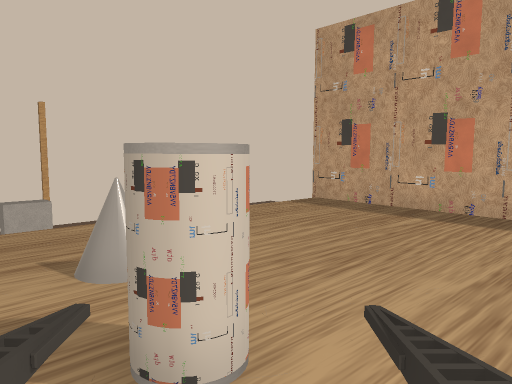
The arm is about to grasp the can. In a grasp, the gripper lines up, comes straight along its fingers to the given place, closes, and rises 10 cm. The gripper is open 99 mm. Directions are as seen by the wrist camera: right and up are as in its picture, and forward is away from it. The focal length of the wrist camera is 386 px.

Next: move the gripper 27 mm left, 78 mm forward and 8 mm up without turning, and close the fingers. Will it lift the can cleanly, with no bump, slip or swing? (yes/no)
yes
